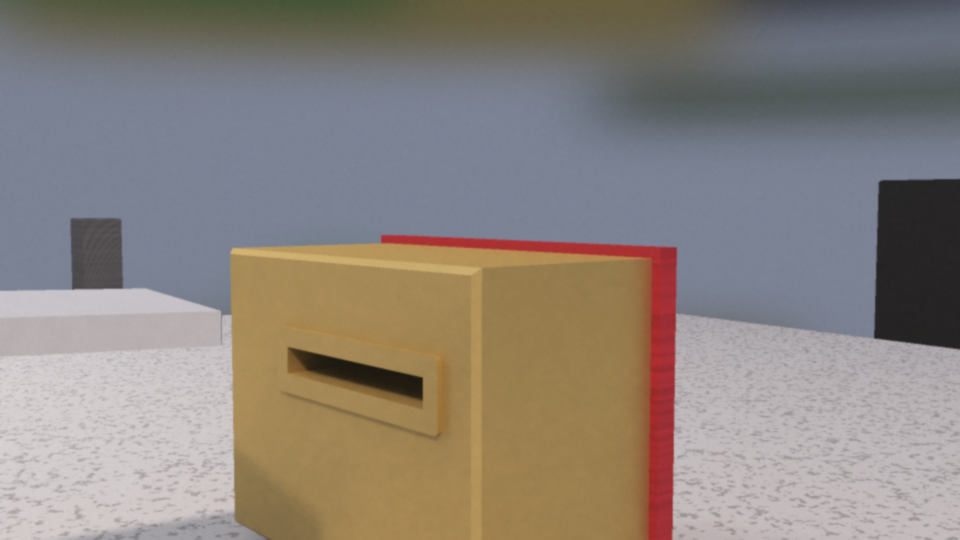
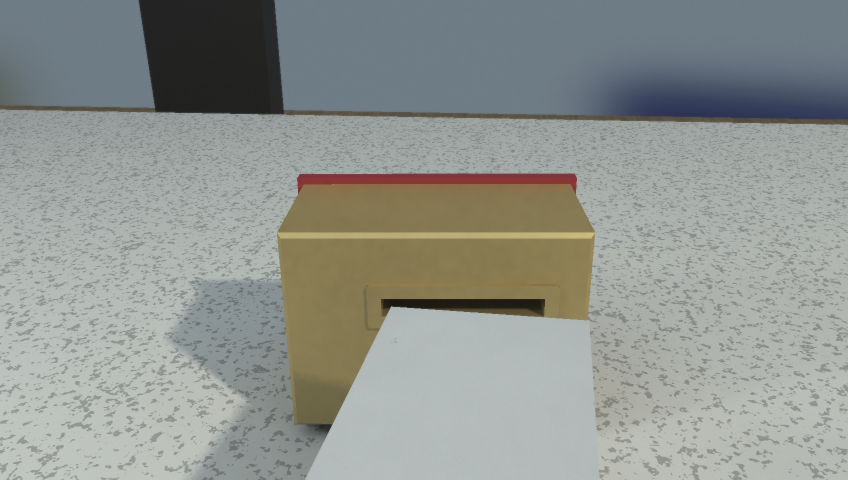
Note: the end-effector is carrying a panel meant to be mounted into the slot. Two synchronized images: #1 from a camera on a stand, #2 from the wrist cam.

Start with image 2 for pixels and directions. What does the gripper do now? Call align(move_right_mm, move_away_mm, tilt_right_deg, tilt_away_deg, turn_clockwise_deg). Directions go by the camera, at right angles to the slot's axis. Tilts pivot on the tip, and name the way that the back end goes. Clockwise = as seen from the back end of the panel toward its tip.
align(-7.6, 17.8, 9, 2, 0)
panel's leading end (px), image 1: [179, 313]
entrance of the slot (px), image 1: [348, 375]
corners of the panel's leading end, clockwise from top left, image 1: [146, 288], [222, 311], [222, 345], [146, 315]
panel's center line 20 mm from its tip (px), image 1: [73, 317]
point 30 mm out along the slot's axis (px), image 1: [231, 391]
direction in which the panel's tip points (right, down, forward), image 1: [0.85, -0.01, 0.53]
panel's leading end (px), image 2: [487, 322]
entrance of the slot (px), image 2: [462, 307]
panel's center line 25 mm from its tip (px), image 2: [478, 367]
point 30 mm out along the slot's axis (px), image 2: [465, 352]
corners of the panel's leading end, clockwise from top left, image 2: [391, 306], [589, 320], [587, 339], [391, 325]
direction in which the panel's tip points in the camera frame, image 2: [0.18, -0.35, 0.92]
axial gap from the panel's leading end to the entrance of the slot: 4.4 cm
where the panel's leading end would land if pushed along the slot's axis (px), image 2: [480, 260]
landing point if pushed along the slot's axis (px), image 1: [362, 299]
